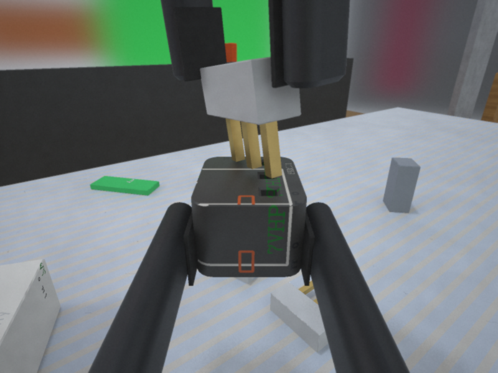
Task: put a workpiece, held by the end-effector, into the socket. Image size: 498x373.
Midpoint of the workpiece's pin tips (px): [254, 166]
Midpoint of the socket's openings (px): [267, 175]
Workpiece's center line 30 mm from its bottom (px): [241, 70]
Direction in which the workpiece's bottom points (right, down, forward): [0.13, 0.92, 0.36]
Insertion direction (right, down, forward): [0.00, 0.91, 0.42]
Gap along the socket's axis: 2.2 mm
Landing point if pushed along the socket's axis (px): [254, 172]
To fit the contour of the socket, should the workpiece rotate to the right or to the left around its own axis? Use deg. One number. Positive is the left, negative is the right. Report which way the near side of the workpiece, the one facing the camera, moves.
28
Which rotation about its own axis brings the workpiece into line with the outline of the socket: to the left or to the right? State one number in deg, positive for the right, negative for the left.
-28
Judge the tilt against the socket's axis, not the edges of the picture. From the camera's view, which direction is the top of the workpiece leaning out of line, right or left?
Left
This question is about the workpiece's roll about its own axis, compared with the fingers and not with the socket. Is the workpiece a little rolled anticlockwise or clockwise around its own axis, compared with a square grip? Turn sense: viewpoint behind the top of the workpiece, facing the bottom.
Clockwise
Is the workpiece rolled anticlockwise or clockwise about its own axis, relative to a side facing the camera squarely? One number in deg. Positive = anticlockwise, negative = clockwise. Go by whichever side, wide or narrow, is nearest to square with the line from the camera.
26
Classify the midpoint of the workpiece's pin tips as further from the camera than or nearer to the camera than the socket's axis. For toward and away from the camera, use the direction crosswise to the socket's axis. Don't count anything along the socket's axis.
Further
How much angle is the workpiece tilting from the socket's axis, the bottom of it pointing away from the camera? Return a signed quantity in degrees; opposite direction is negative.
-3
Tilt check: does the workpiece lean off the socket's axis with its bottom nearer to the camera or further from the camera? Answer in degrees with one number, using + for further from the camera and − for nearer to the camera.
-3
